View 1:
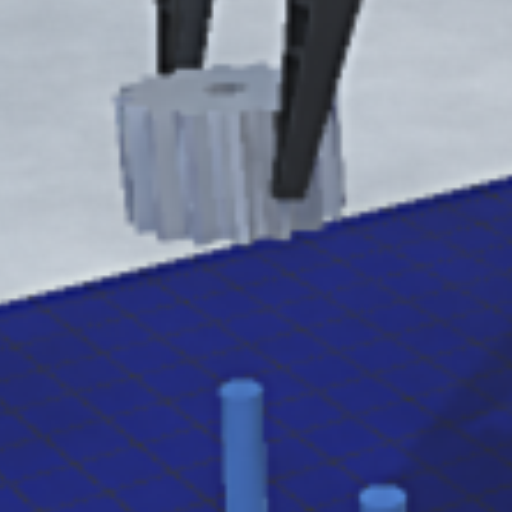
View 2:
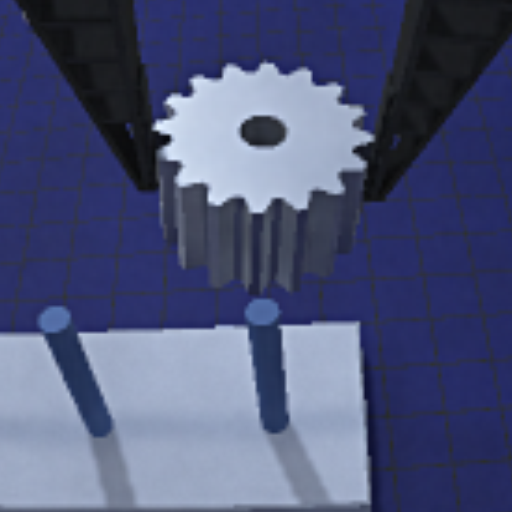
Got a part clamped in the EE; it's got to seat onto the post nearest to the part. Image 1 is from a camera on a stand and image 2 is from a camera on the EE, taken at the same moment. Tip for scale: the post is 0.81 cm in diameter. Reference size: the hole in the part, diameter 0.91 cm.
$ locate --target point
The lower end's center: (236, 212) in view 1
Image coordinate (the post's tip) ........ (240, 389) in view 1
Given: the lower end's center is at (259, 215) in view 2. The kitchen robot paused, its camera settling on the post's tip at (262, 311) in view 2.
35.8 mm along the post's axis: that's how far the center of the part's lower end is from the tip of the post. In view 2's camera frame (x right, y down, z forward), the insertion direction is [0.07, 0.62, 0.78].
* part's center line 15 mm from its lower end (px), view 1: (230, 134)
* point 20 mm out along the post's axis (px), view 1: (236, 295)
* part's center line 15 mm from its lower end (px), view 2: (262, 164)
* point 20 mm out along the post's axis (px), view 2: (256, 258)
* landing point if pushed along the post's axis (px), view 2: (270, 317)
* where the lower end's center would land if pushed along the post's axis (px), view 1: (244, 383)

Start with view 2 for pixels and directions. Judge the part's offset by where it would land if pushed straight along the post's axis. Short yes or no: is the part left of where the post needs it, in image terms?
No

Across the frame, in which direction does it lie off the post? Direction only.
right

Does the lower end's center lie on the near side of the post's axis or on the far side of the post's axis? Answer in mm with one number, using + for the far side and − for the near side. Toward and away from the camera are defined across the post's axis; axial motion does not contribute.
-2

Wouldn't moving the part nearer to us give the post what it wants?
No

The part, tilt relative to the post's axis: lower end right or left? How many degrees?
6° left

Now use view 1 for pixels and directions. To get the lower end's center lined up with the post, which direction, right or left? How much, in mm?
1 mm left
